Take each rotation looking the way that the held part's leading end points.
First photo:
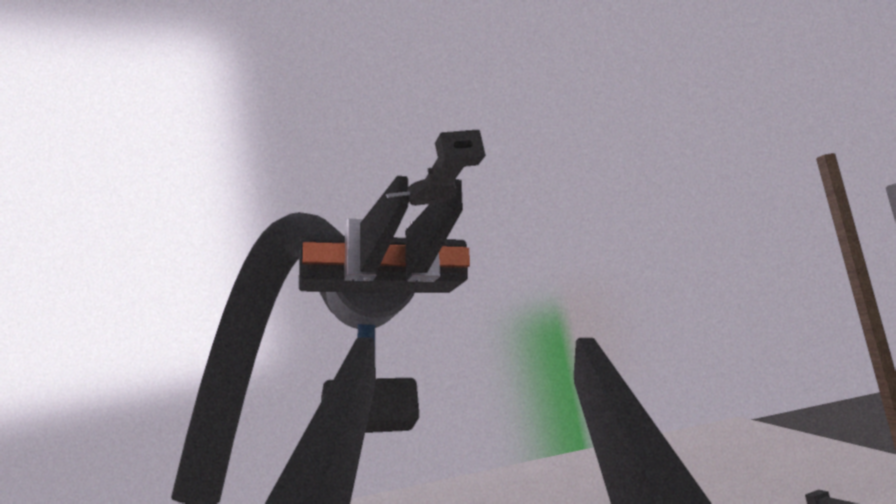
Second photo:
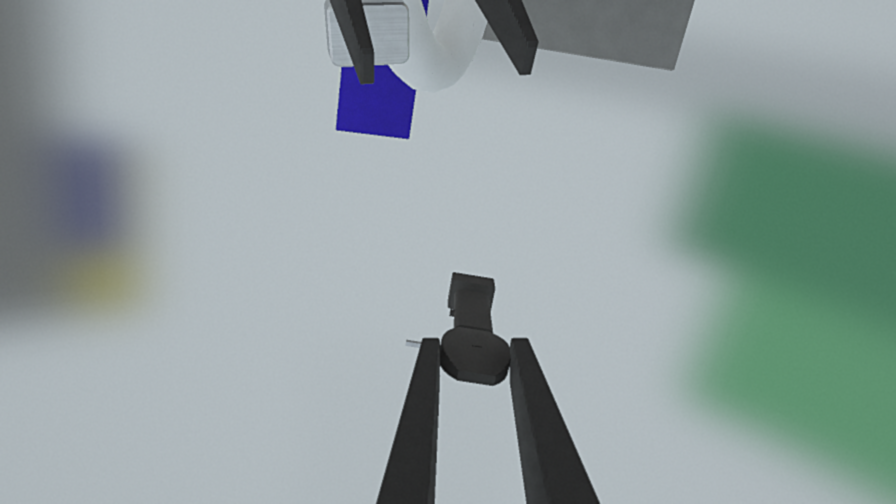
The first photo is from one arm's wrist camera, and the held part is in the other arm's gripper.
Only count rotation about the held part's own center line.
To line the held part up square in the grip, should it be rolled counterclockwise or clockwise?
Counterclockwise
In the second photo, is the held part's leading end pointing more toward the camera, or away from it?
Away
